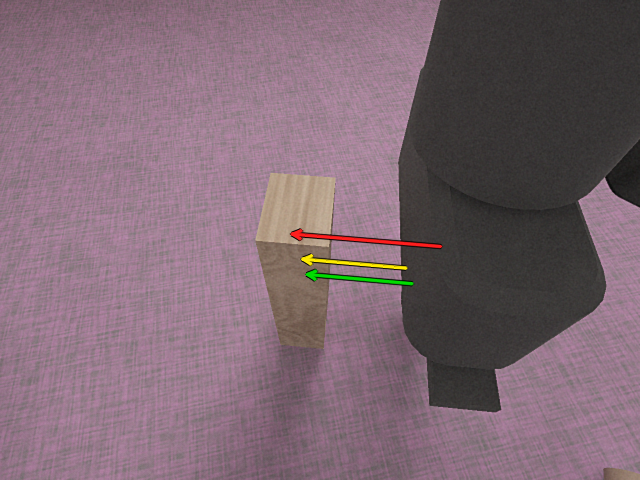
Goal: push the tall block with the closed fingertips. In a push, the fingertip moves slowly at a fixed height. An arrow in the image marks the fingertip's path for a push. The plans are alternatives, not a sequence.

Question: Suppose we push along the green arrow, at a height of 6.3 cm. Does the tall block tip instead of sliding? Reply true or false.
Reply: true

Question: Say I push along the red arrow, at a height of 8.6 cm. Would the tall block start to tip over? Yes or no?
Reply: Yes
